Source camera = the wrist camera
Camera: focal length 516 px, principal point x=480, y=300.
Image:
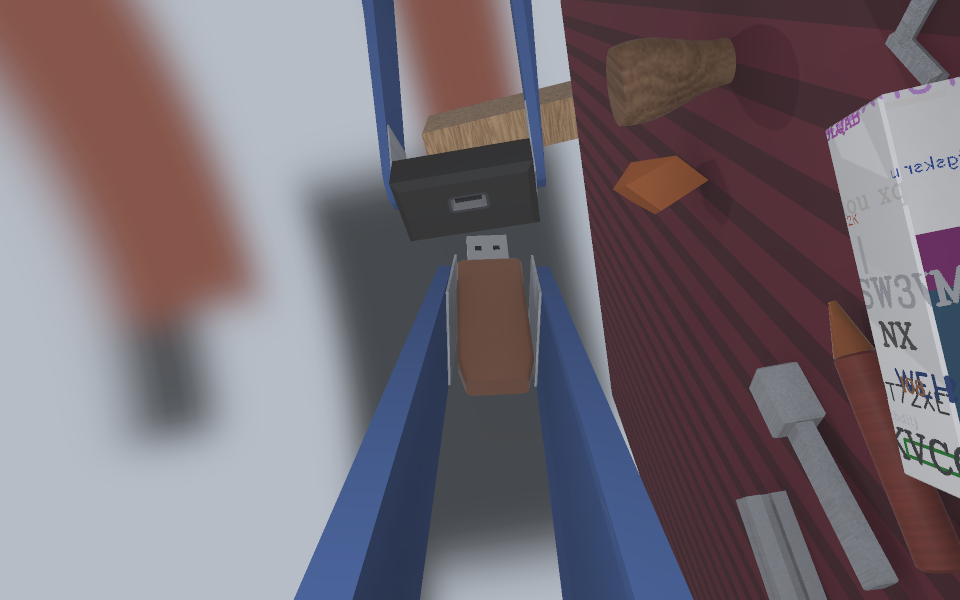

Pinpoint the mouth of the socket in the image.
x=468, y=202
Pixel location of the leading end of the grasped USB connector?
x=486, y=240
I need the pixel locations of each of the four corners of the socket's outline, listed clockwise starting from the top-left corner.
x=449, y=199, x=485, y=194, x=487, y=205, x=452, y=211
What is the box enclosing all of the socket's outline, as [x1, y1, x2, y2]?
[449, 194, 487, 211]
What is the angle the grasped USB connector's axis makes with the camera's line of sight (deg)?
43°
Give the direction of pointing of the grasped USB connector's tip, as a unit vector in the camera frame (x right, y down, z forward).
[-0.04, -0.75, 0.65]
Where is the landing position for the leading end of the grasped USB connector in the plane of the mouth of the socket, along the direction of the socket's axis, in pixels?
x=482, y=178
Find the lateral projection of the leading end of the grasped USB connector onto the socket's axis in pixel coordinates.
x=470, y=265
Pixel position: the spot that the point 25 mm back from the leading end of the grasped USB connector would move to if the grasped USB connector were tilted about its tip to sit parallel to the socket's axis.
x=489, y=303
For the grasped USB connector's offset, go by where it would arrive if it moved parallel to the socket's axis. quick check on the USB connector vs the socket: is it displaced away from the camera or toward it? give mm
toward the camera, 10 mm
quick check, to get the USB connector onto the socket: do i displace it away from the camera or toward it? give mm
away from the camera, 10 mm
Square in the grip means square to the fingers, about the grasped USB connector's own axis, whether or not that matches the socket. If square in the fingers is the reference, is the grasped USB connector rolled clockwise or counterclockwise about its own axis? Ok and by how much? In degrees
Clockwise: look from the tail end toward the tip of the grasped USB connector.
0°
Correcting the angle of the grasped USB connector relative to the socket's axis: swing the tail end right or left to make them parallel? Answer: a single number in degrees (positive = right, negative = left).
-1
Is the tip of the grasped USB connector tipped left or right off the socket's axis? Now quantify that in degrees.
Left, 1°
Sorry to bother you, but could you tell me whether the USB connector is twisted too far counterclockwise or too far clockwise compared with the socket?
Clockwise
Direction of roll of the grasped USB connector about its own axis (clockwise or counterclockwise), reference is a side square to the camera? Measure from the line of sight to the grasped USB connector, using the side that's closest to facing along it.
Clockwise
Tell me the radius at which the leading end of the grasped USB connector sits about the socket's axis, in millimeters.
12 mm
